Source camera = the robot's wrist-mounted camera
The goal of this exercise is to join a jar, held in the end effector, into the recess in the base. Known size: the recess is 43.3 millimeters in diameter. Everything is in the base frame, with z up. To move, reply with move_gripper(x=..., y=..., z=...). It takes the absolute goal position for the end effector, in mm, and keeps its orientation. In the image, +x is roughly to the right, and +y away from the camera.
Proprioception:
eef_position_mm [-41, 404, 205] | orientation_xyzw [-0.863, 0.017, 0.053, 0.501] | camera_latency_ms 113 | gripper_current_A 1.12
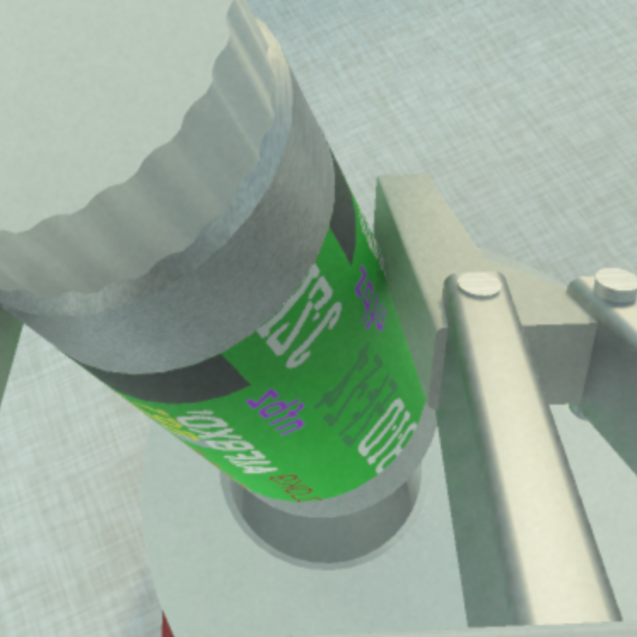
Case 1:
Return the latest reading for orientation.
[-0.863, 0.017, 0.053, 0.501]
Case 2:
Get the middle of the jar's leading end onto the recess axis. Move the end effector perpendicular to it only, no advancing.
move_gripper(x=-42, y=407, z=205)
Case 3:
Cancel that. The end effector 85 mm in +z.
move_gripper(x=-41, y=404, z=290)
